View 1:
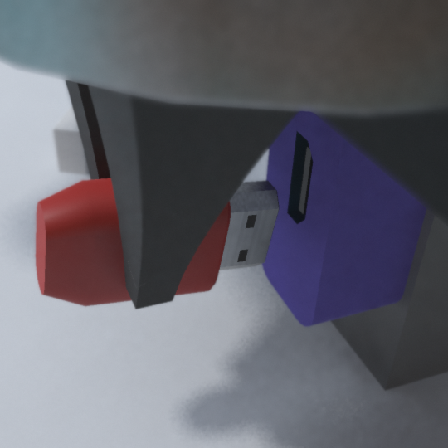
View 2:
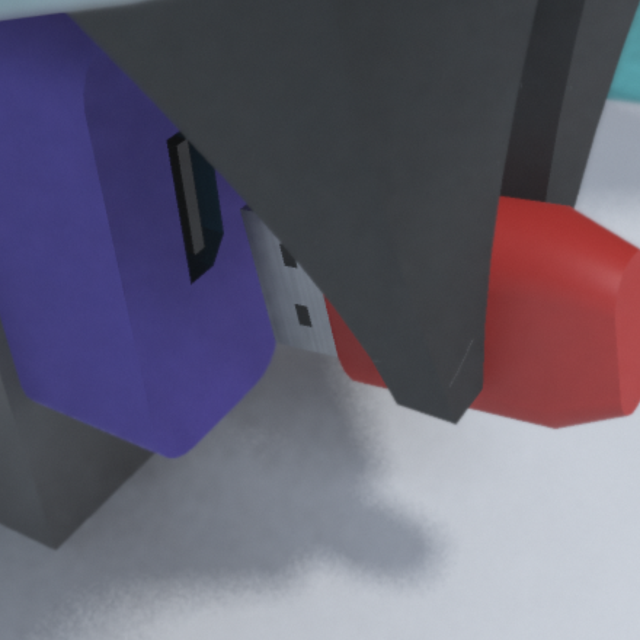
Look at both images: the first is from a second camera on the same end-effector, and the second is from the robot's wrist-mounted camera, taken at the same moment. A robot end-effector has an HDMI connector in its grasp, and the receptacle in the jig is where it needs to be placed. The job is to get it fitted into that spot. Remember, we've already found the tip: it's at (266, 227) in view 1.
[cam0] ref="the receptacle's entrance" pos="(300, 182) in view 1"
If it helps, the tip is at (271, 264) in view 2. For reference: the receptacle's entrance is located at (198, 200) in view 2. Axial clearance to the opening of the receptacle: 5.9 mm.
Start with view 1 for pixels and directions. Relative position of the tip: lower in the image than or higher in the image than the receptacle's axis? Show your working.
Tip at (266, 227), receptacle at (300, 182)
Gap along the axis ≈ 5.9 mm
Pushed straight in, it lands at (301, 219)
Its miss has a component of 36.5 px toward the bottom of the picture
Scale that way ≈ 6.63 px/mm
Offset = 36.5 / 6.63 = 5.5 mm
Answer: Lower
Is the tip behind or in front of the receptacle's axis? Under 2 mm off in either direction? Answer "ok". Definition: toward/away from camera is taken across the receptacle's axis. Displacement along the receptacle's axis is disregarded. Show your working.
View 1: tip at (266, 227), receptacle at (300, 182)
View 2: tip at (271, 264), receptacle at (198, 200)
Let g be the gap along the axis, d the offset away from view 1's camera, and s the offset downward in view 1
s ≈ 5.5 mm
In view 1 it looks 6.3 mm out along the axis: 0.89 g + 0.45 d - 0.01 s = 6.3
In view 2 it looks 3.4 mm across the axis (down is positive): 0.98 d + 0.18 s = 3.4
Solving: g = 5.9 mm, d = 2.5 mm
Answer: Behind
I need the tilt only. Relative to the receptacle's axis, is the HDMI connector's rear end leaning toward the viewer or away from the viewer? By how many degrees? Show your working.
If it were straight, the HDMI connector would be seen about 67° from end-on
It's seen about 61° from end-on
Its rear end leans 67 - 61 = 6° toward the viewer, so its tip points away from the viewer
Answer: 6° toward
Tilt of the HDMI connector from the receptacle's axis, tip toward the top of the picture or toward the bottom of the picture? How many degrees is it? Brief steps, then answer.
Tip at (266, 227)
30 mm back along its center line: (70, 246)
If it were straight, that would be at (72, 272)
The difference has a component of 26.3 px toward the top of the picture
At about 7.18 px/mm, that's 26.3 / 7.18 = 3.7 mm
Its rear end leans asin(3.7 / 30) = 7° that way, so its tip points toward the bottom of the picture
Answer: 7° down
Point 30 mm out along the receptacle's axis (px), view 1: (106, 224)
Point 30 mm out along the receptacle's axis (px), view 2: (511, 301)
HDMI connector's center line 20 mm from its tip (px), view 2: (469, 302)
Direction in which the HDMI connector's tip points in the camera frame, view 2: [-0.88, -0.16, 0.44]
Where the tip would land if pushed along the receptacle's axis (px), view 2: (217, 246)
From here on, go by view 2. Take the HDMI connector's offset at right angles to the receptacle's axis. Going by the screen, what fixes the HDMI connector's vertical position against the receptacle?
Bring it higher
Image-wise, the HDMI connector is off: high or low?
Low
